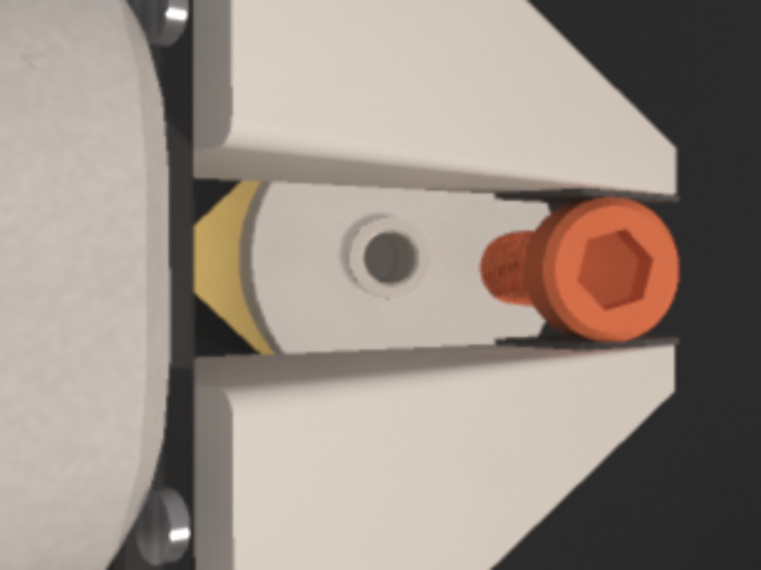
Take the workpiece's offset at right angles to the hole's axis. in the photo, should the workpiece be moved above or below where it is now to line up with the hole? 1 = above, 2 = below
1
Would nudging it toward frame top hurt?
No
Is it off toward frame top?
No
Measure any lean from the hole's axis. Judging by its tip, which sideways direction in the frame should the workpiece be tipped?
Left
